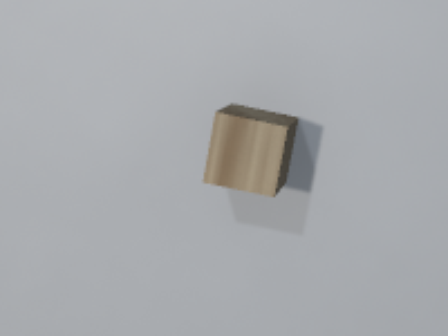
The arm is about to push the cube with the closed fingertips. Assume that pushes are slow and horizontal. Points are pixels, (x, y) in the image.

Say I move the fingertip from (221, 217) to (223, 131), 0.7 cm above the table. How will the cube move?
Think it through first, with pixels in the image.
In the image, it goes mostly up.
The center of mass is at (252, 148).
The push's line passes left of the center of mass.
Pushing up, left of the center of mass, turns it clockwise.
Answer: It slides, and turns clockwise by about 55° (seen from above).
